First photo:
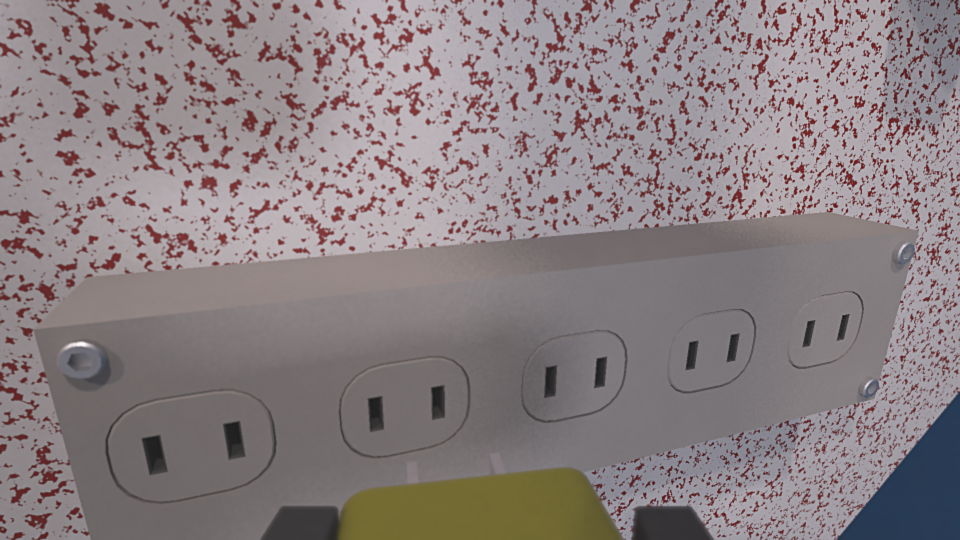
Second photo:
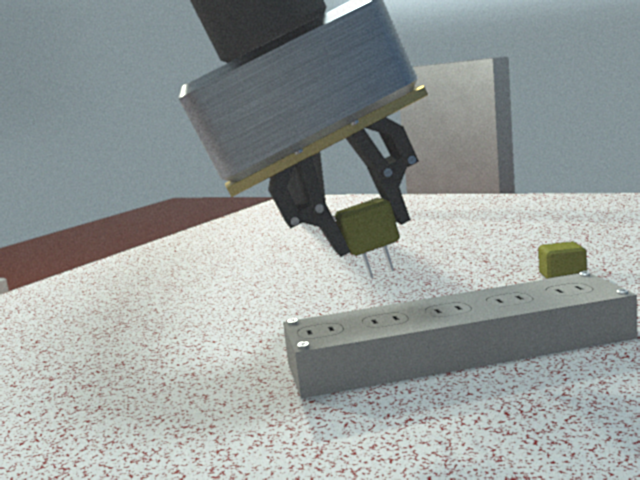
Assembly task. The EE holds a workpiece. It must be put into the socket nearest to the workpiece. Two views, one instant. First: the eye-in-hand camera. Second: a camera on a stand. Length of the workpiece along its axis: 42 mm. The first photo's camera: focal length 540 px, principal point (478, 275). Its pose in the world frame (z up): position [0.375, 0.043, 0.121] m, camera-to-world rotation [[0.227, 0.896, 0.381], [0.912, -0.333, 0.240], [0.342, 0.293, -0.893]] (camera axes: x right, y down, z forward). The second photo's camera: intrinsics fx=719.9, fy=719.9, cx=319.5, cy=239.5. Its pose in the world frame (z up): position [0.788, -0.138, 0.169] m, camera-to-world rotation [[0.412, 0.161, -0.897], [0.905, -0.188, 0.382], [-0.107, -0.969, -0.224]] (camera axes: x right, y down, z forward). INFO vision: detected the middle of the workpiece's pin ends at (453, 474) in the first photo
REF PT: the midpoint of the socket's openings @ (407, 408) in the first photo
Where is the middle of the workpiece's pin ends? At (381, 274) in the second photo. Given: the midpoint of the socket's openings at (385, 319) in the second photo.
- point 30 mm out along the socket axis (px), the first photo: (452, 510)
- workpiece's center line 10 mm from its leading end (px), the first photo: (461, 516)
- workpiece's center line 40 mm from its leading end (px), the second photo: (361, 208)
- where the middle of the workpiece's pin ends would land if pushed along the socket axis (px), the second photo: (385, 317)
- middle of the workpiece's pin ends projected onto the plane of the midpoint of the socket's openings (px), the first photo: (413, 391)
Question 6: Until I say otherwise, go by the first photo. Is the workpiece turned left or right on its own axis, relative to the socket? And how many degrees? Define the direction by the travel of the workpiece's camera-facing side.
0 deg
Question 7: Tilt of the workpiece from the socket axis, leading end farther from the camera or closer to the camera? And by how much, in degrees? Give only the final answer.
farther, 8 deg
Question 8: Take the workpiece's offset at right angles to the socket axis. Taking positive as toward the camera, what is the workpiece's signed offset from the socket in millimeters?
+3.0 mm
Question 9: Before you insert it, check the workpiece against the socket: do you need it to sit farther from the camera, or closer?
Farther
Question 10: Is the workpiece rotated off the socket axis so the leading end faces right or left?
right
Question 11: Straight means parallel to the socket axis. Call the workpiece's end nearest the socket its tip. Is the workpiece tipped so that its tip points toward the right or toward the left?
Its tip points toward the right.
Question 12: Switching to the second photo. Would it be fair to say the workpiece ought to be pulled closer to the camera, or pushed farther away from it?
pulled
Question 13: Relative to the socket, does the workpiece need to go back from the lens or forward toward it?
Forward toward the lens, 3.9 mm.
